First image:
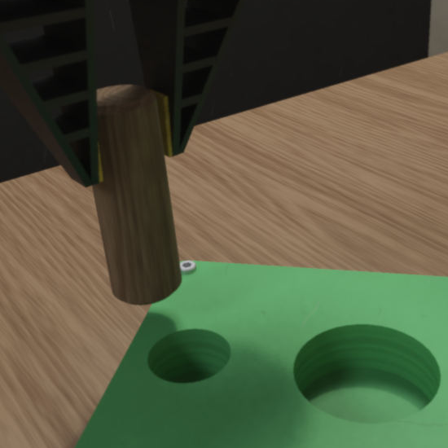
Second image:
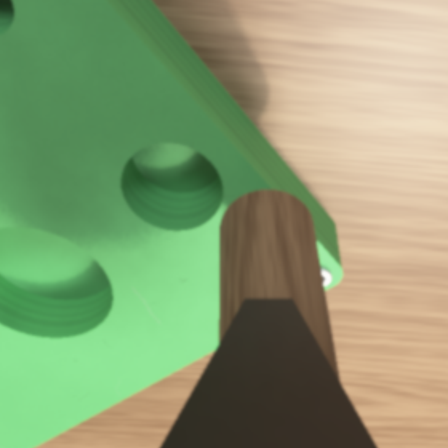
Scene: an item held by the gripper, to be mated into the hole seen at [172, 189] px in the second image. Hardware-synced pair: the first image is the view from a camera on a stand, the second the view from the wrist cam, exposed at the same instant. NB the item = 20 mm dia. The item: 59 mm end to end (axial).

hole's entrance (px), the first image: [189, 354]
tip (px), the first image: [148, 288]
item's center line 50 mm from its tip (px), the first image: [121, 126]
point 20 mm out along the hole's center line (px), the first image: [183, 293]
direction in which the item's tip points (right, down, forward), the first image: [0.06, 0.92, 0.40]
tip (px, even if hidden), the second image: [266, 225]
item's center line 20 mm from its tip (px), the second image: [271, 287]
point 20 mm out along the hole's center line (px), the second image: [163, 246]
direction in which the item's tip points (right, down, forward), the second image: [-0.05, -0.73, 0.68]
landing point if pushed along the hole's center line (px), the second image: [265, 196]
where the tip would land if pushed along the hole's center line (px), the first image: [151, 319]

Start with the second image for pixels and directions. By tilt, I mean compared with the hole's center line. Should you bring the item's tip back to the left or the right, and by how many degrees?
The right, 2.0°

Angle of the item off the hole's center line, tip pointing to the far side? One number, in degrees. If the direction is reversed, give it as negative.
1.5

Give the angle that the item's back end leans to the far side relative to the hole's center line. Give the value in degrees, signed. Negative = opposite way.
-1.5
